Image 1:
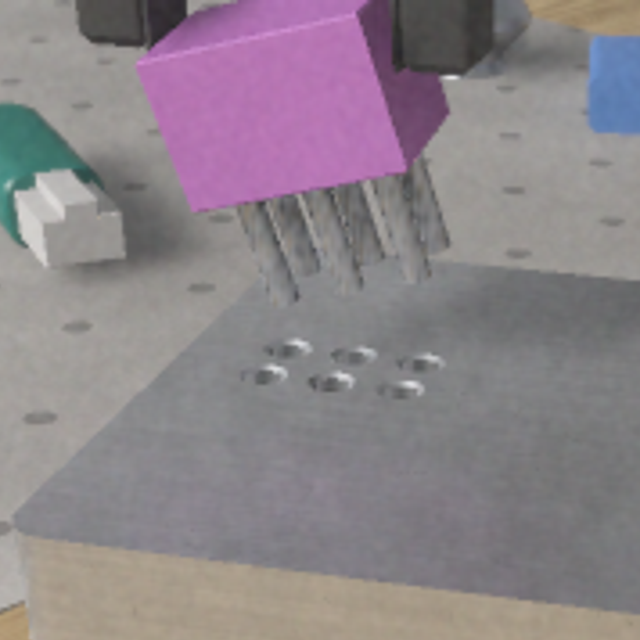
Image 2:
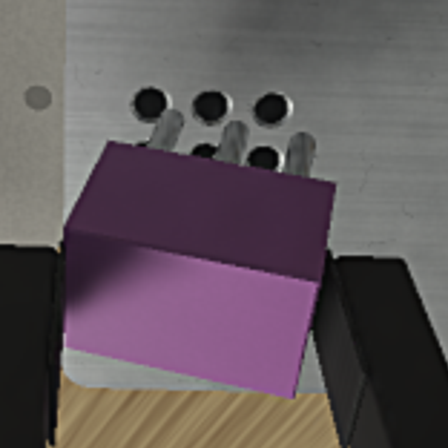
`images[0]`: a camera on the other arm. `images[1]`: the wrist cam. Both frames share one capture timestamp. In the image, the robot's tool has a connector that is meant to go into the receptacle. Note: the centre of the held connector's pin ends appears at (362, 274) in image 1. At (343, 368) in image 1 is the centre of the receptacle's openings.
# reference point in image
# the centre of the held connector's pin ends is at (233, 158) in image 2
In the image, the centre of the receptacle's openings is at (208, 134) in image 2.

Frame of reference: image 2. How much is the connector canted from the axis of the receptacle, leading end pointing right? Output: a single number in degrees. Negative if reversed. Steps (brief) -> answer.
Leading end at (233, 158)
20 mm back along its center line: (200, 262)
If it were straight, that would be at (252, 256)
The difference has a component of 52.4 px left
At about 9.43 px/mm, that's 52.4 / 9.43 = 5.6 mm
Its rear end leans asin(5.6 / 20) = 16° that way, so its leading end points right
So: 16
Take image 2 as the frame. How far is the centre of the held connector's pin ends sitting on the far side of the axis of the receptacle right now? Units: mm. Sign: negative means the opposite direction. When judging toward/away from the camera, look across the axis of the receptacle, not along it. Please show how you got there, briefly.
Image 2: leading end at (233, 158), receptacle at (208, 134)
Image 1: leading end at (362, 274), receptacle at (343, 368)
Let g be the gap along the axis, d the offset away from image 2's camera, and s the offset to the right in image 2
s ≈ 2.6 mm
In image 2 it looks 3.4 mm out along the axis: 0.5 g + 0.87 d - 0.02 s = 3.4
In image 1 it looks 10.1 mm out along the axis: 0.93 g - 0.37 d - 0.03 s = 10.1
Solving: g = 10.2 mm, d = -1.9 mm
So: -1.9
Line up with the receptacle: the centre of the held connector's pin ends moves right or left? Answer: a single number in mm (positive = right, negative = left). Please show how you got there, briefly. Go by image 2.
Leading end at (233, 158), receptacle at (208, 134)
Gap along the axis ≈ 10.2 mm
Pushed straight in, it lands at (225, 118)
Its miss has a component of 19.3 px right
Scale that way ≈ 7.54 px/mm
Offset = 19.3 / 7.54 = 2.6 mm
So: -2.6
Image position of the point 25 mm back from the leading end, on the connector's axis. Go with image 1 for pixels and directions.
(283, 48)
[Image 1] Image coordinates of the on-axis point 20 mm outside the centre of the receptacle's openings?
(332, 191)
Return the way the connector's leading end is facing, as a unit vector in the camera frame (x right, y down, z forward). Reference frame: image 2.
[0.25, -0.59, 0.76]
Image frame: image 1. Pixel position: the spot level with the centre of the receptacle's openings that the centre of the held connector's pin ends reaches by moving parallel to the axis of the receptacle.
(366, 362)
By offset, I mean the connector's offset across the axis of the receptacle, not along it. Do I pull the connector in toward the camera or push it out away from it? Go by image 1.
Pull it in toward the camera, 1.7 mm.
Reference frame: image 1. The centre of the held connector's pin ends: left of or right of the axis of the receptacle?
Right
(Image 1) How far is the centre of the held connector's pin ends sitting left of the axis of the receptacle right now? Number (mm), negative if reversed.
-2.7
